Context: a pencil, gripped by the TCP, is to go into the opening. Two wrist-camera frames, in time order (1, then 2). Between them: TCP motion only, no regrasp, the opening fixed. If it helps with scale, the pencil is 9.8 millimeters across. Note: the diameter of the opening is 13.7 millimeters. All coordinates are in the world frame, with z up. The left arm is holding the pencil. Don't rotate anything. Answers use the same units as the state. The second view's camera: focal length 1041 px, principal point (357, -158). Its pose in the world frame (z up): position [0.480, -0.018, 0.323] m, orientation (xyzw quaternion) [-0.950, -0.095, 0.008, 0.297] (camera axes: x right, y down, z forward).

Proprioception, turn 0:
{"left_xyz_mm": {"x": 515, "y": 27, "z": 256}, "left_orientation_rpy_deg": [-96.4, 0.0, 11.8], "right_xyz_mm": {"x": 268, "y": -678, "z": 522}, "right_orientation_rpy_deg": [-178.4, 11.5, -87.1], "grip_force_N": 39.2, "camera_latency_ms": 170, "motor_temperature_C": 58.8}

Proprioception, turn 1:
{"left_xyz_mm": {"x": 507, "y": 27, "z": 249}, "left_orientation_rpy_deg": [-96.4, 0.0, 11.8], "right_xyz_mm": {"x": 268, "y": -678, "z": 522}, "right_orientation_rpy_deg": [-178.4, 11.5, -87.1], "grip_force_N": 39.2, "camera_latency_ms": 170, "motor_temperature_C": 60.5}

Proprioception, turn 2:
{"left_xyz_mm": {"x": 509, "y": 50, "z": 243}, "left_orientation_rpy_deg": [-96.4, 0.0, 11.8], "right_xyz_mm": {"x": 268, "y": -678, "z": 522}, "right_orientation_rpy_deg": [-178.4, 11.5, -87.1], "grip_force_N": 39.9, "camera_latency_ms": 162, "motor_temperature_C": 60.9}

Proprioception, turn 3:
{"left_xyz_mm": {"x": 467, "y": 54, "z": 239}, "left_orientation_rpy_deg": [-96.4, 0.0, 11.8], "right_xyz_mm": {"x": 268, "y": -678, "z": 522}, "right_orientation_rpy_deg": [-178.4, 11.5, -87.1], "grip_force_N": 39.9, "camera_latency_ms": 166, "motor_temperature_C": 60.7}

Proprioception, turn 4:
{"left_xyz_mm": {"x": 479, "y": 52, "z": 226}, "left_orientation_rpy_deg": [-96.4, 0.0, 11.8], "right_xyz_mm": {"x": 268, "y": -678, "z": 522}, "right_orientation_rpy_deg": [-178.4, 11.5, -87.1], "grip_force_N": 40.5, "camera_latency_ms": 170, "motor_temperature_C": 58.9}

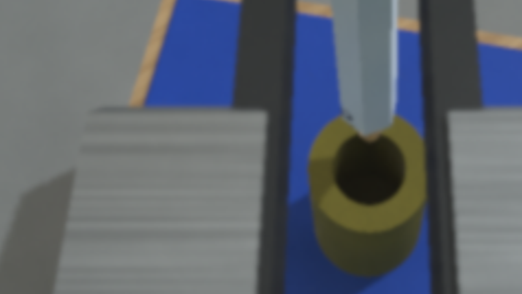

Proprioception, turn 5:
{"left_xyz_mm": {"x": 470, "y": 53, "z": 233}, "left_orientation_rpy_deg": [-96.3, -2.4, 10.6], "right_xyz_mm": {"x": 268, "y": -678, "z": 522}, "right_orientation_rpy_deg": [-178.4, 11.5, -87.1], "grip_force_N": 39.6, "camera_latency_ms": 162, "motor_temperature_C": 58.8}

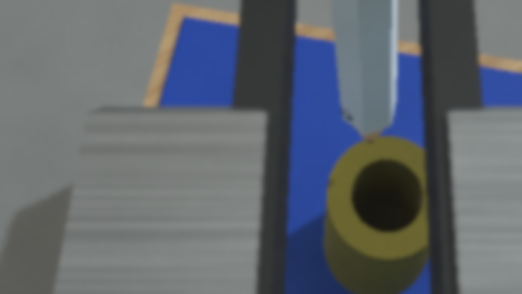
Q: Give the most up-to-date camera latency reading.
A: 162 ms

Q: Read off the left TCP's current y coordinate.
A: 53 mm

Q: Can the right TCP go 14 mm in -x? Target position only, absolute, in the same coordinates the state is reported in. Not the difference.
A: {"x": 254, "y": -678, "z": 522}
